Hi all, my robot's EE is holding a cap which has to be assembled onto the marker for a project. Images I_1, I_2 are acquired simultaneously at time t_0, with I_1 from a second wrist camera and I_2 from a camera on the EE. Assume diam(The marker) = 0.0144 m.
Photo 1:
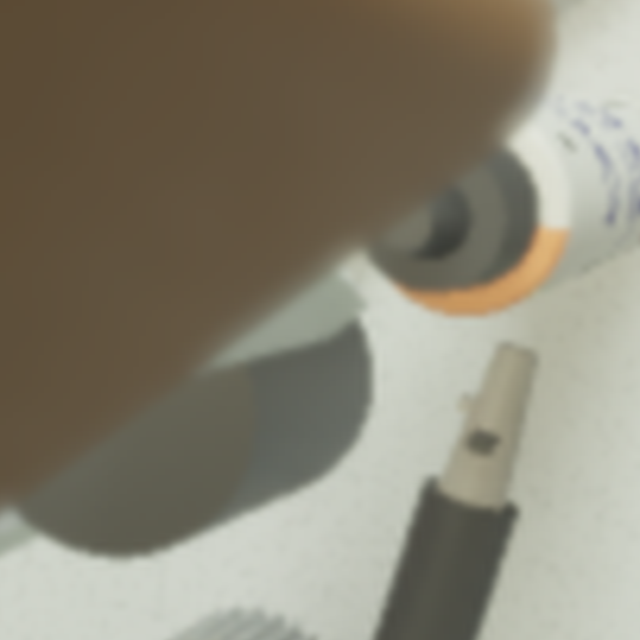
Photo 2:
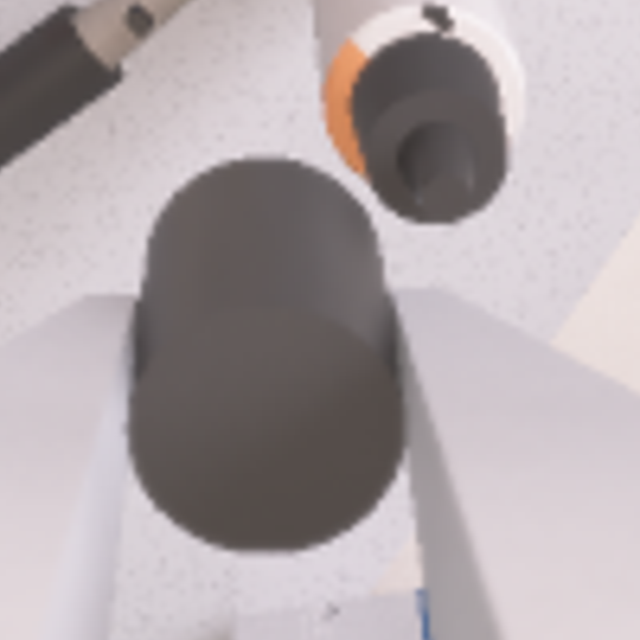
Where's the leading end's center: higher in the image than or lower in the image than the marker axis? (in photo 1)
lower
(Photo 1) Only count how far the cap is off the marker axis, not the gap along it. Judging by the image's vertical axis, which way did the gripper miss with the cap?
Down
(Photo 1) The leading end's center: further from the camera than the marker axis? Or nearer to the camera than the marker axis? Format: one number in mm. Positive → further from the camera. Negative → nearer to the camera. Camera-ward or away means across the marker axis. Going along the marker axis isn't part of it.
14.0
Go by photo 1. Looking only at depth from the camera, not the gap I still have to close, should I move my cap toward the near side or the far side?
Toward the near side.
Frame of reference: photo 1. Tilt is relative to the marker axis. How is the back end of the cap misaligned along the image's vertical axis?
Tilted up
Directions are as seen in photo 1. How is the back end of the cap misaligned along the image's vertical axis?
Tilted up
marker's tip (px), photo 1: x=405, y=223
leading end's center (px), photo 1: x=255, y=375
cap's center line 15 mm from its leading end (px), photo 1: x=192, y=392
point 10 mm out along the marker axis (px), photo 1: x=376, y=230
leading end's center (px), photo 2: x=263, y=266
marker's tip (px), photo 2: x=446, y=198
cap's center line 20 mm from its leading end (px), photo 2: x=265, y=368
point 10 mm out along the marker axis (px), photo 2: x=456, y=246
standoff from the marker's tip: 6.1 mm
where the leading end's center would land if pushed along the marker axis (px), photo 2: x=262, y=237
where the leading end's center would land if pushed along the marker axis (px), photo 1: x=276, y=366
